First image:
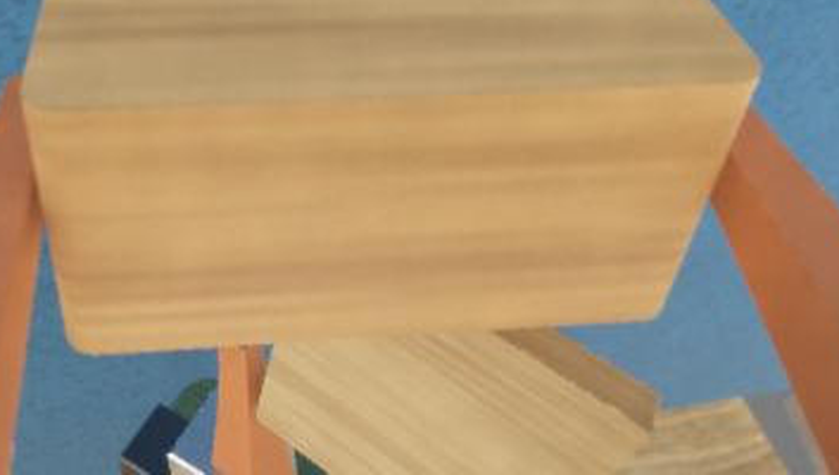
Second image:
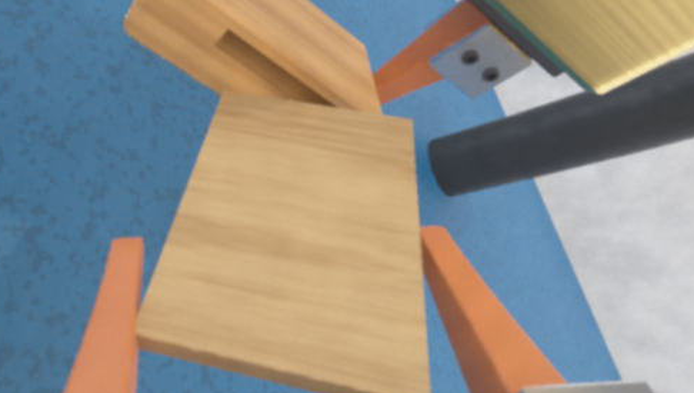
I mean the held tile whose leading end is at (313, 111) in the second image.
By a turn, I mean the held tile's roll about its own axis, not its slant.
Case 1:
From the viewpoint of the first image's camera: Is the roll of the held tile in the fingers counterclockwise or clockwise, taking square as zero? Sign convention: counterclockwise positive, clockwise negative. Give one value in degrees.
-1
